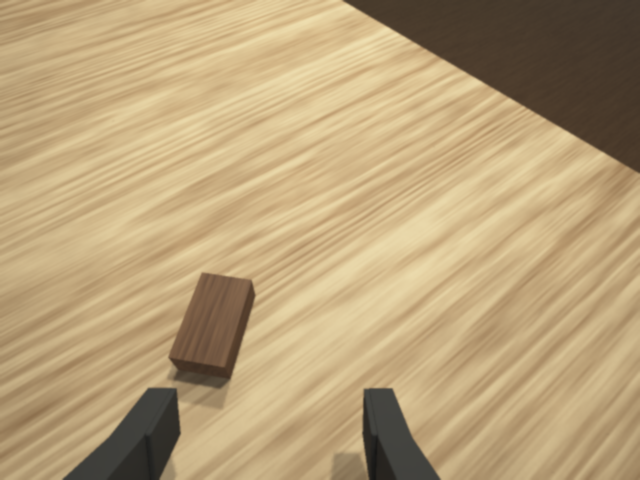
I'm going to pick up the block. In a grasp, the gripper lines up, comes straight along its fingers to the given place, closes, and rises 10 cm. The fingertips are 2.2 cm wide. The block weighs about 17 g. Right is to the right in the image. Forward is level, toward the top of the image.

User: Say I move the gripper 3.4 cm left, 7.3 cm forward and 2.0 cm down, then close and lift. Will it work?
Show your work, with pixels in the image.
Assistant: Open fingertips: (152, 281) and (289, 282)
Their height above the table: 2.3 cm
Way in: clear.
The fingers overlap it by 0.6 cm from their tips.
Width at the pads: 3.0 cm
Once gripped, the pads press on it about 15° from head-on.
Weight: about 17 g
Center of mass: (215, 323)
The pads can hold that.
Answer: Yes.
